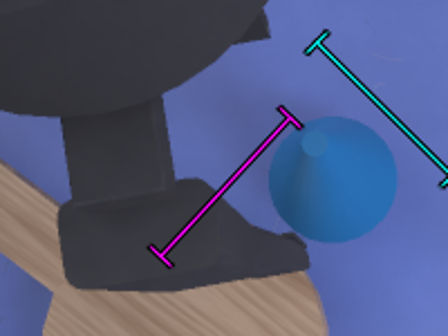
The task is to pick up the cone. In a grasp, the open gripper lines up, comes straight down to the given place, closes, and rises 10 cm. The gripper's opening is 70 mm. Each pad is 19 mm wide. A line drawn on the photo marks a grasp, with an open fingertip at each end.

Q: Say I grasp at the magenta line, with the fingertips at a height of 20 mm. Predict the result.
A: A finger hits the cone on the way in.
